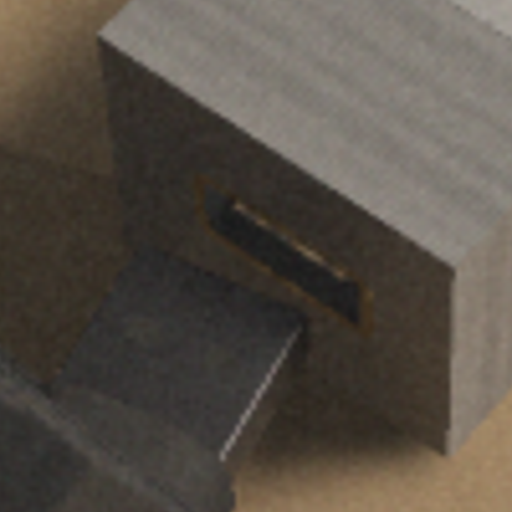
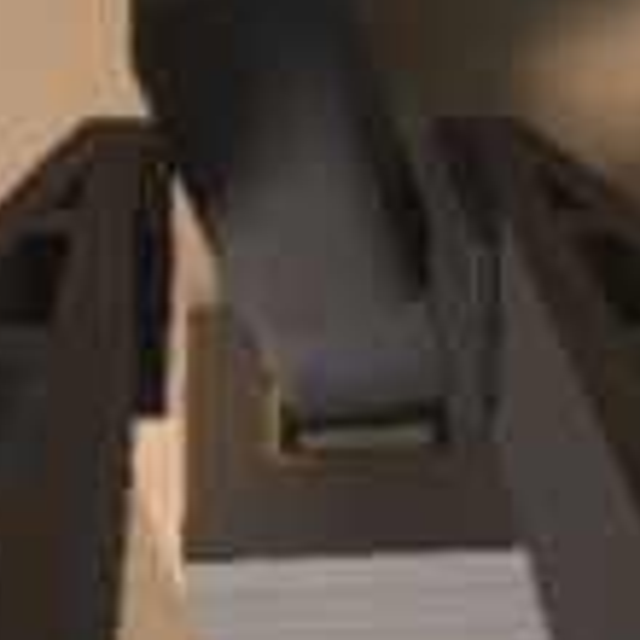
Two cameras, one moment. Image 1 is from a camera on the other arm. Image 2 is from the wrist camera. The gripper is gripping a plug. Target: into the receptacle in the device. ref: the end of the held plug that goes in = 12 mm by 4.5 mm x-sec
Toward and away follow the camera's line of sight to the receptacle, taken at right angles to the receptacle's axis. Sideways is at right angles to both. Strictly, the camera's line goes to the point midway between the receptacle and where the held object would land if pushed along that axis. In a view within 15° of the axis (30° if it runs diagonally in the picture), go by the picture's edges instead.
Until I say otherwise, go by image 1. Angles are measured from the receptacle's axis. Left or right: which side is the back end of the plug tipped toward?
Right

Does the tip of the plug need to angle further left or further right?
Further right

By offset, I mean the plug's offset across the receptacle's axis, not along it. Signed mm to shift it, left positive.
-1 mm
